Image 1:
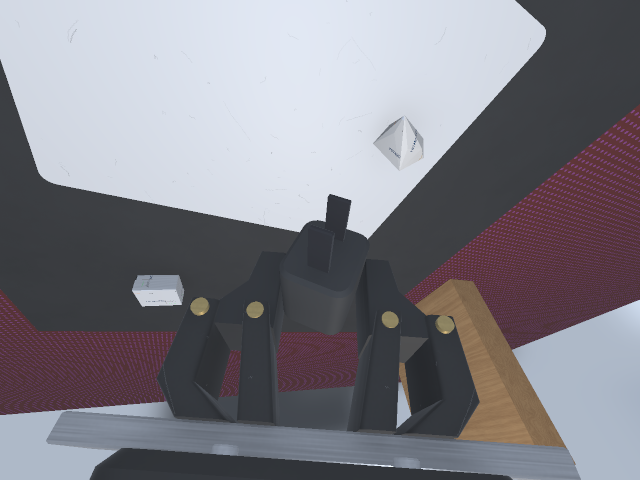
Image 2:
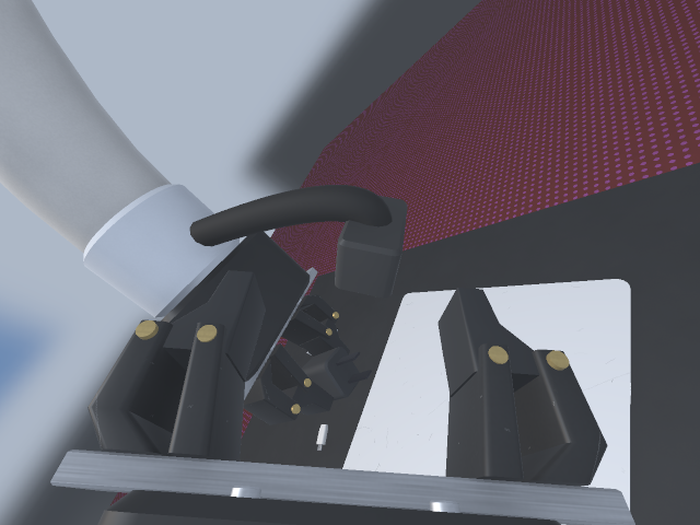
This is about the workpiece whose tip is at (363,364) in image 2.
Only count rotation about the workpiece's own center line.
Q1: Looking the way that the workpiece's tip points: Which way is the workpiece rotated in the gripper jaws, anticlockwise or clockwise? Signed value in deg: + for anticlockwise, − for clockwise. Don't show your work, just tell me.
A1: 20
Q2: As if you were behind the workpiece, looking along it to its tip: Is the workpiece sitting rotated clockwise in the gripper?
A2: no
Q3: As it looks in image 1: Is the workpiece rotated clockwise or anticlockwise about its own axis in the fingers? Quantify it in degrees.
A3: clockwise, 20 degrees
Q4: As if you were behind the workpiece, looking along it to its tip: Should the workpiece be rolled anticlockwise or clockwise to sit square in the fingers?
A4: clockwise
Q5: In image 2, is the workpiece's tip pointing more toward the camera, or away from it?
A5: toward
